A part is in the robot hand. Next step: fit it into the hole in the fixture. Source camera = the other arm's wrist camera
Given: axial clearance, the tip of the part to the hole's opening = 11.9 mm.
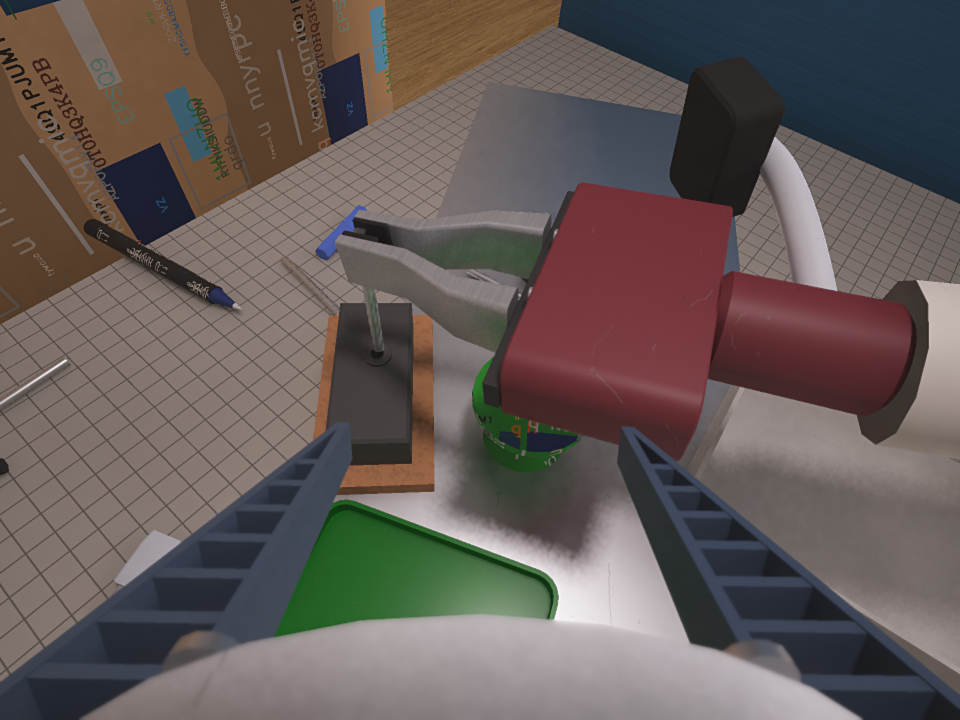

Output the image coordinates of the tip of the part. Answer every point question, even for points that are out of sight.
(379, 348)

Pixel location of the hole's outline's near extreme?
(378, 358)

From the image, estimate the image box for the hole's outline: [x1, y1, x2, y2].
[370, 347, 384, 358]

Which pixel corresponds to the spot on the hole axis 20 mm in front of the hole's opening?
(373, 330)

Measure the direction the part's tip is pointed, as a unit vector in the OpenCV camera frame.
[-0.03, 0.66, 0.75]

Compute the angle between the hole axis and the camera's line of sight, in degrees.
36

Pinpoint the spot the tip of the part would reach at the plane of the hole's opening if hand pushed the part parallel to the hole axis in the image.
(381, 361)

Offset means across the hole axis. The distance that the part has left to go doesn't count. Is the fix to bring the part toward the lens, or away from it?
Away from the lens, 5.7 mm.

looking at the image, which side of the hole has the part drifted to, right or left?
right

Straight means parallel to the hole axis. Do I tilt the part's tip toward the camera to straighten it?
No.

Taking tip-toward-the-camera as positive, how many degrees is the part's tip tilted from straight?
8 degrees
